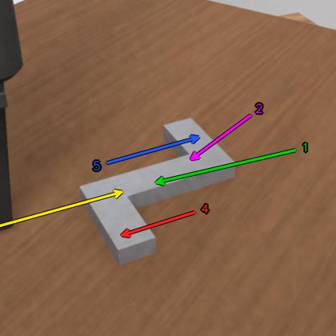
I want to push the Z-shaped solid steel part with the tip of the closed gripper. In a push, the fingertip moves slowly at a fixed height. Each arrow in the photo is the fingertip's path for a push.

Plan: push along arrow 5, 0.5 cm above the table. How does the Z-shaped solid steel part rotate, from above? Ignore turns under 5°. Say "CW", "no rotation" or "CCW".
CW
